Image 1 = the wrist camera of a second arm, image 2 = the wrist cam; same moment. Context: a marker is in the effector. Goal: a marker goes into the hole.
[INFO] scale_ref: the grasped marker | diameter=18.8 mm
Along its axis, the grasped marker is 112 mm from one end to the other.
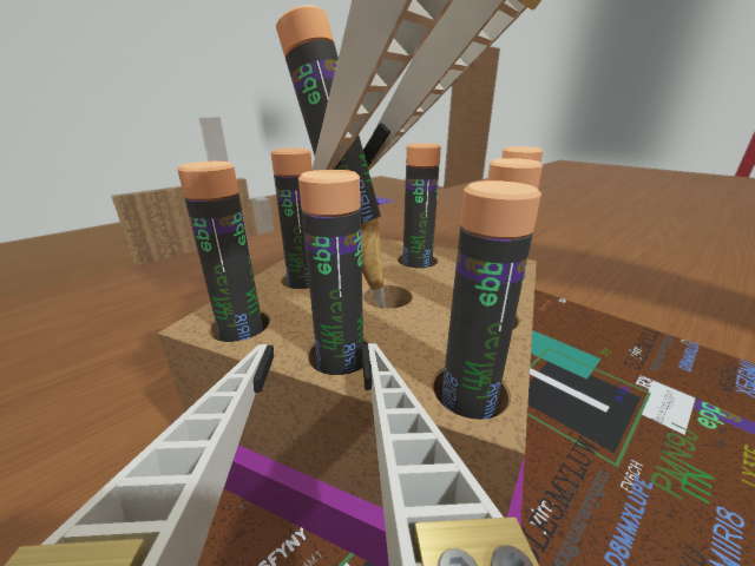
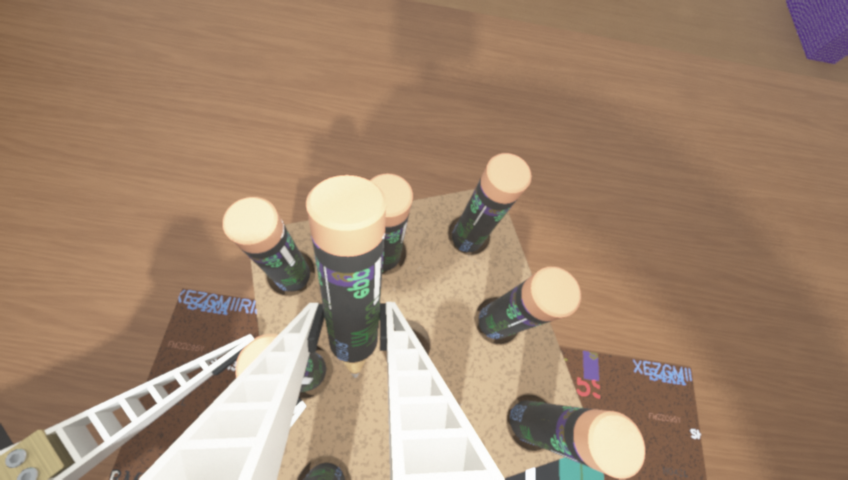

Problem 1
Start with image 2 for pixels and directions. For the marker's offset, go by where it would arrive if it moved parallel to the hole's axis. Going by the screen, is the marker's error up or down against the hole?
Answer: The error is down on the screen.
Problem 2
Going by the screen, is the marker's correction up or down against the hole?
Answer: The correction is up on the screen.
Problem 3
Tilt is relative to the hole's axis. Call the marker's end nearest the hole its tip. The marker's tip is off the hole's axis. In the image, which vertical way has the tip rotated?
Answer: Down
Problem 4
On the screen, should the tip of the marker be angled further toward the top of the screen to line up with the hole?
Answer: Yes
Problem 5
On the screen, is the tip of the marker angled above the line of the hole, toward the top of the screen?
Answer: No
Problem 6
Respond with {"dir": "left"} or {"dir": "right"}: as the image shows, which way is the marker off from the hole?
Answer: {"dir": "left"}
